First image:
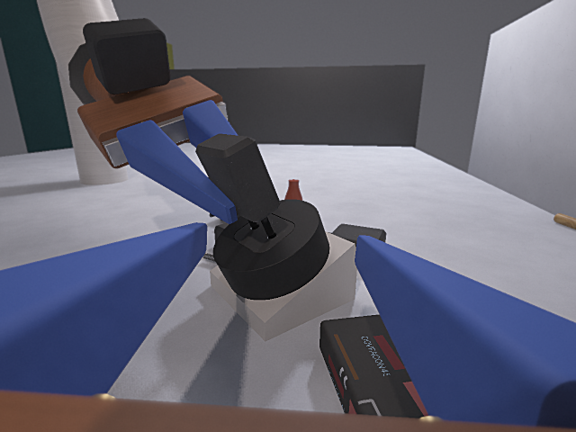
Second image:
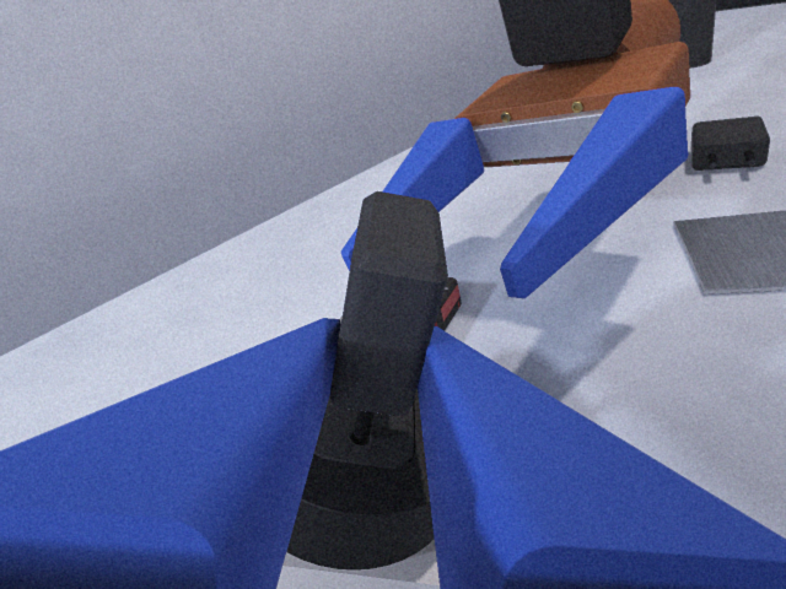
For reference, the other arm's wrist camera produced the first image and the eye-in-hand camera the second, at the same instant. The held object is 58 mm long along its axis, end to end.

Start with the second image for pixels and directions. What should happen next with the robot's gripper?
It's lined up and straight, so slide it straight in.

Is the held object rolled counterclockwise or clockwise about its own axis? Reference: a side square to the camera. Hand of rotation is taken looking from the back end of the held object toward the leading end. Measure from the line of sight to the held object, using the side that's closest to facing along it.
counterclockwise
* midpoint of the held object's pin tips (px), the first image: (262, 229)
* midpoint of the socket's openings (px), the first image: (263, 231)
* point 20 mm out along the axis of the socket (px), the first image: (250, 203)
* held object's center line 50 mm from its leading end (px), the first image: (227, 155)
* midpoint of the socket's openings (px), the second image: (362, 411)
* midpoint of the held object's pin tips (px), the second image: (363, 408)
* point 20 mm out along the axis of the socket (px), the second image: (374, 357)
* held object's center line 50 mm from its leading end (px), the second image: (396, 253)
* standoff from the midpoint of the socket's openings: 1.2 mm
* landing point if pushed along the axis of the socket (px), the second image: (363, 411)
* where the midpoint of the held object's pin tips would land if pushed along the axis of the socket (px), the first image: (262, 231)
